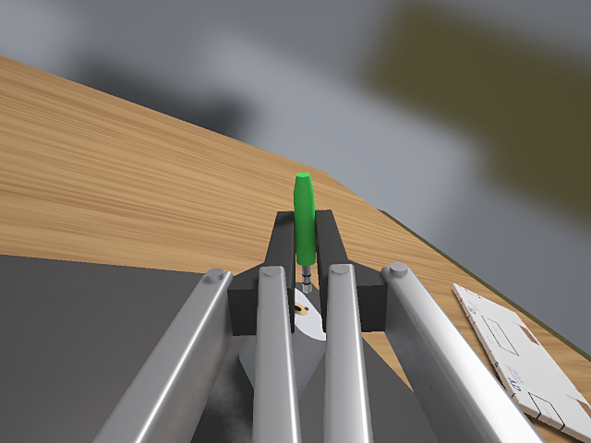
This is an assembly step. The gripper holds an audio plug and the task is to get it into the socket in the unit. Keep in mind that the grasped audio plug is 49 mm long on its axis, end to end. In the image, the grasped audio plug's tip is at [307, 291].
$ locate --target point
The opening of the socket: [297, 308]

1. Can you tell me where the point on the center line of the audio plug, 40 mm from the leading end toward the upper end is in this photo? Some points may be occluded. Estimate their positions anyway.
[304, 198]
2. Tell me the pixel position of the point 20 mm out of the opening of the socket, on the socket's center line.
[318, 266]
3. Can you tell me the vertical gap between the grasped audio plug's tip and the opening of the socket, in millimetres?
7.9 mm
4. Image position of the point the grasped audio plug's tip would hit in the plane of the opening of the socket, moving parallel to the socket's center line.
[299, 307]
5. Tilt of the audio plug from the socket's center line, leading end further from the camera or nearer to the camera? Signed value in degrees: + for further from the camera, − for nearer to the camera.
14
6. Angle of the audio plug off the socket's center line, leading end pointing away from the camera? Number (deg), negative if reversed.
14
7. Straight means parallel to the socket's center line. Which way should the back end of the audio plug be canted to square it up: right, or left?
It should be canted right.
